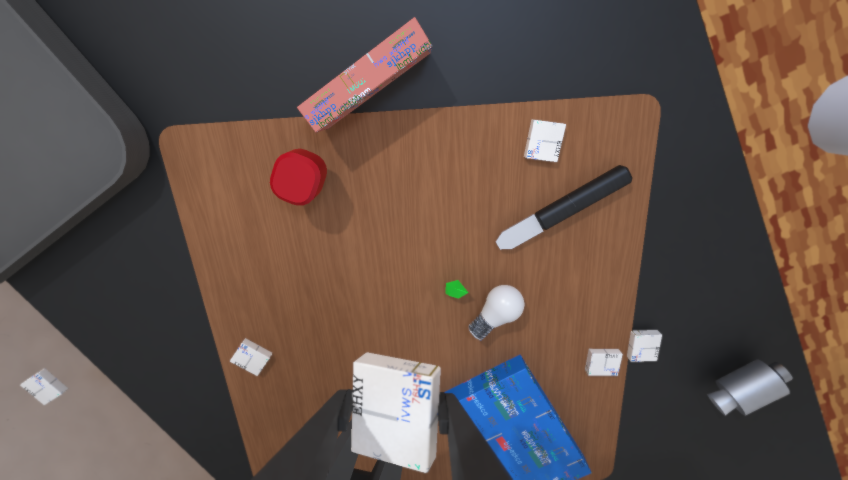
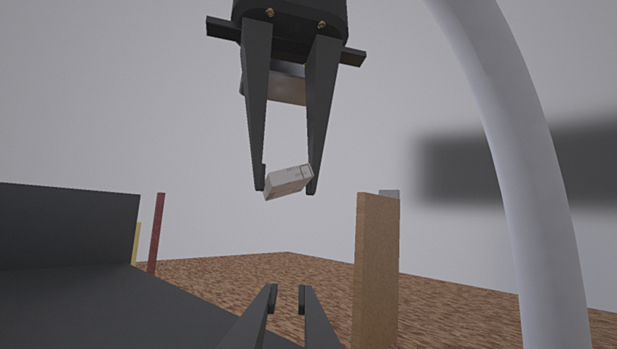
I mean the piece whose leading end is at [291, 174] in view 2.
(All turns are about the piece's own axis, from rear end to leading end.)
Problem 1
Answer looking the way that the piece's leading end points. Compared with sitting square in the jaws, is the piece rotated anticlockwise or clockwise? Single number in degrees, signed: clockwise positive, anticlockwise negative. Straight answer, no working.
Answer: 20.7

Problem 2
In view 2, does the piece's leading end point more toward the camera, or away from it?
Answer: Toward
